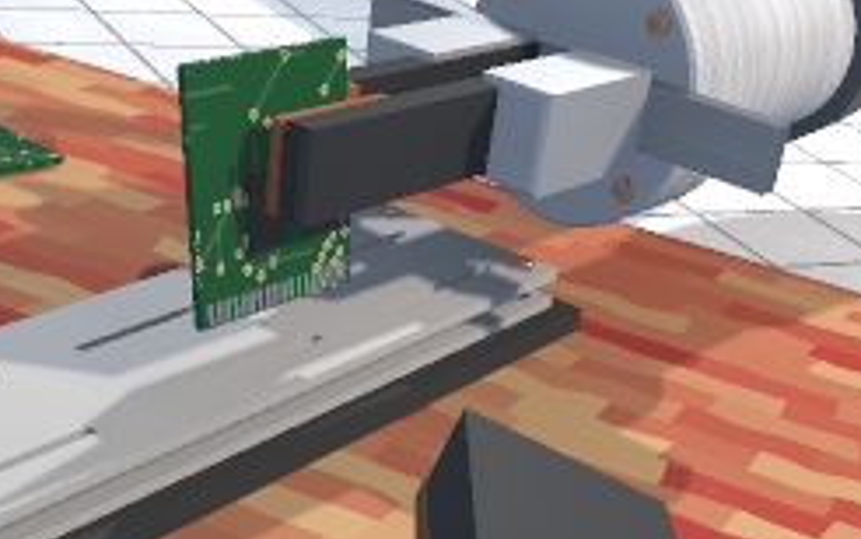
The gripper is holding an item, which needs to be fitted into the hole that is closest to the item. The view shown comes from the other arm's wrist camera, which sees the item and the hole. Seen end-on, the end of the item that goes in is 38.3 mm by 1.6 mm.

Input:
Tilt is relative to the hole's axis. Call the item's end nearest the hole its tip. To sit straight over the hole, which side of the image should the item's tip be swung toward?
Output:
Left

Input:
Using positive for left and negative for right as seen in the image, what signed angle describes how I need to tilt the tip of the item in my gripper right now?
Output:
7°

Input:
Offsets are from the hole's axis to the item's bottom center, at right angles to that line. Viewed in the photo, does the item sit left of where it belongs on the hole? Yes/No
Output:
No

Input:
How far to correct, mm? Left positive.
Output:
3.7 mm

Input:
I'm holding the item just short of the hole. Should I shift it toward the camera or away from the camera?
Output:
I should shift it toward the camera.

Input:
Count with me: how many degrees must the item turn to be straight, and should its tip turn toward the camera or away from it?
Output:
6 degrees, away from the camera.

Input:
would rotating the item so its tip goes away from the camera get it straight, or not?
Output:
yes
